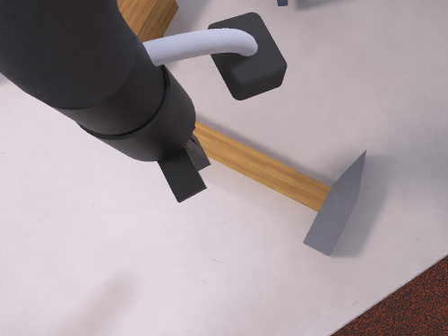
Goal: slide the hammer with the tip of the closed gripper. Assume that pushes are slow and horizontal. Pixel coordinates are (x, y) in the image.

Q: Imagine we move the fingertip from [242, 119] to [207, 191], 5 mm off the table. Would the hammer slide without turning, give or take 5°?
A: No
